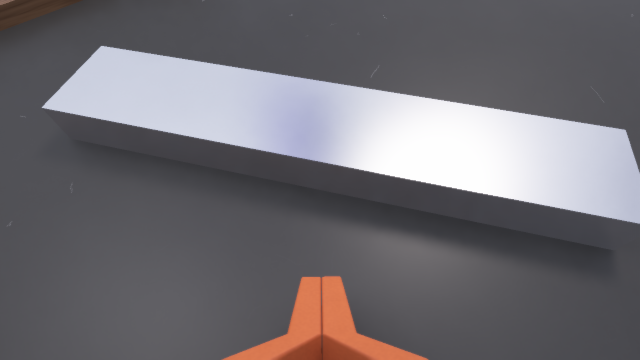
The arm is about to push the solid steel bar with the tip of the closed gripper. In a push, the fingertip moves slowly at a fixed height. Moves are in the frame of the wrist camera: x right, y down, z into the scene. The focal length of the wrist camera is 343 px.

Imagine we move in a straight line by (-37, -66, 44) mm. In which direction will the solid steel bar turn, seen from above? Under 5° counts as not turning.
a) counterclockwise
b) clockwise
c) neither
b

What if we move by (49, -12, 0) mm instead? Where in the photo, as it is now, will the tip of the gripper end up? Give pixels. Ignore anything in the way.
(491, 259)
